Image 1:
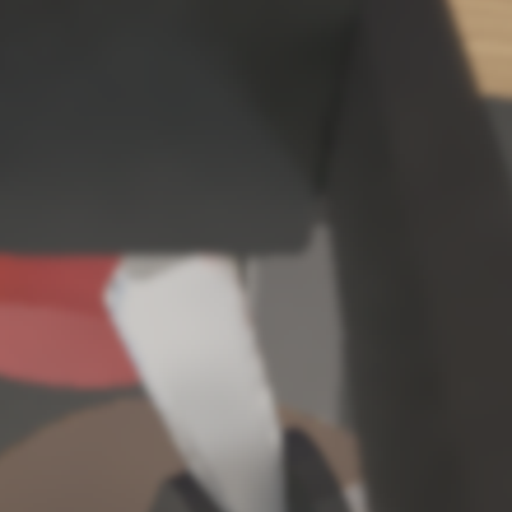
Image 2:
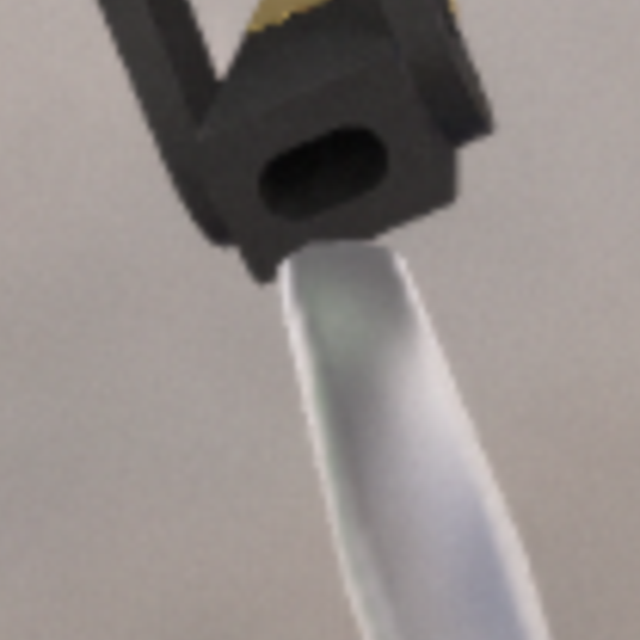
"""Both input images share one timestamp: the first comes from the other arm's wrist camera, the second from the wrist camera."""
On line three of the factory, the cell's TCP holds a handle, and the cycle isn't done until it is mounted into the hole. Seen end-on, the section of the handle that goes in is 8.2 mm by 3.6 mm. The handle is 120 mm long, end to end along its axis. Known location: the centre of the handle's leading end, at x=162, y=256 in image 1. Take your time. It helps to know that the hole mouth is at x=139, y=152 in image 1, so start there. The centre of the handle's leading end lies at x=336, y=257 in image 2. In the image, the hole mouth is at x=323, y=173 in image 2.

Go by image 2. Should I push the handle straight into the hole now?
Not yet. Swing the handle's rear end 8° to the left and 2° away from the viewer, pivoting on its leading end. Twist it 23° anticlockwise, as seen from its rear end. Shift the handle 2 mm to the left. Then guide it straight in.
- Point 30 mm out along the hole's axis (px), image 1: x=139, y=357
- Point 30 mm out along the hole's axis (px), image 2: x=292, y=310
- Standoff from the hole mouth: 17 mm
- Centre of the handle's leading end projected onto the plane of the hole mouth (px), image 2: x=349, y=186
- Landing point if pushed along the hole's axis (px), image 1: x=165, y=123

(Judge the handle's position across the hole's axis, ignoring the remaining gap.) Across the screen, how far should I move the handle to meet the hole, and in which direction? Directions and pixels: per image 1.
1 mm to the left

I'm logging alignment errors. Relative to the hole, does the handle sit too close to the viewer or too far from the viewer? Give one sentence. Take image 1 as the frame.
It sits too far from the viewer.
